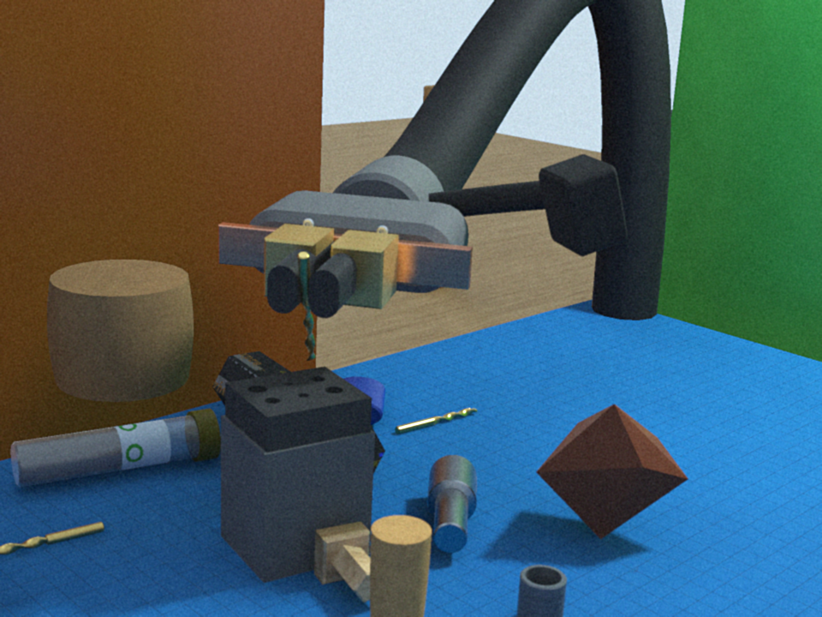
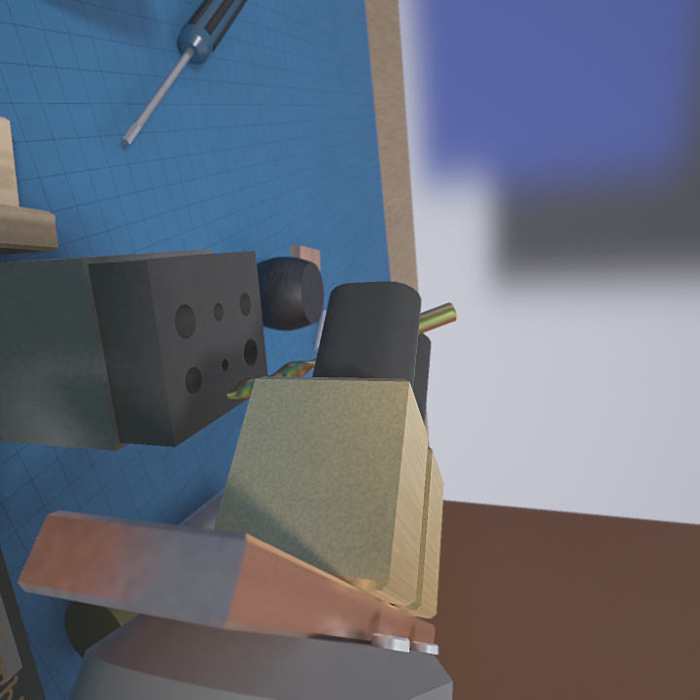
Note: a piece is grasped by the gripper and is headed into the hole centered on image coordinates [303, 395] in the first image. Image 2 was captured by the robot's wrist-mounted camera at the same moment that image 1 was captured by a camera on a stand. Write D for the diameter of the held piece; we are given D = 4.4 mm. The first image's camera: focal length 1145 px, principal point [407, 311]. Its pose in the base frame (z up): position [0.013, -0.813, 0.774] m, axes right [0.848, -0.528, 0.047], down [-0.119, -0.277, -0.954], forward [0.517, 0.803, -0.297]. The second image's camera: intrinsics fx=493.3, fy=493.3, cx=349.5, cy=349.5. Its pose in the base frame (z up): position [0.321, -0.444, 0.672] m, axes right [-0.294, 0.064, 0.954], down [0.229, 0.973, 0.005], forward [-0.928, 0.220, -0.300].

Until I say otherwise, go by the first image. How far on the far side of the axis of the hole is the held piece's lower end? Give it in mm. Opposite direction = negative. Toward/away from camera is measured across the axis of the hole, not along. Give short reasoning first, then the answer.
The first image: leading end at [310, 358], hole at [303, 395]
The second image: leading end at [230, 394], hole at [218, 312]
Let g be the gap along the axis, d the offset away from the first image's camera, and s the offset to the right in the first image
s ≈ 2.7 mm
In the first image it looks 15.5 mm out along the axis: 0.93 g + 0.37 d = 15.5
In the second image it looks 19.2 mm across the axis (down is positive): 0.94 d - 0.33 s = 19.2
Solving: g = 8.2 mm, d = 21.4 mm
Answer: 21.4

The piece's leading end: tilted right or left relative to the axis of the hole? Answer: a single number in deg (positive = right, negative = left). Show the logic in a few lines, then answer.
Leading end at [310, 358]
50 mm back along its center line: [303, 264]
If it were straight, that would be at [313, 242]
The difference has a component of 9.3 px left
At about 2.51 px/mm, that's 9.3 / 2.51 = 3.7 mm
Its rear end leans asin(3.7 / 50) = 4° that way, so its leading end points right
Answer: 4

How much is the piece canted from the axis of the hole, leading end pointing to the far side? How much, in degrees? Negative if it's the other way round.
23
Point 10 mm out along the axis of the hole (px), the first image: [304, 372]
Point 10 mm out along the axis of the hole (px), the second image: [254, 311]
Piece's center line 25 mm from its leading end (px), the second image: [329, 357]
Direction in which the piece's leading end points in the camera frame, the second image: [-0.93, 0.35, 0.12]
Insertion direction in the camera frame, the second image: [-0.95, -0.01, 0.30]
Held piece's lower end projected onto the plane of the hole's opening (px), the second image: [199, 393]
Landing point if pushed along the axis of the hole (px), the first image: [310, 376]
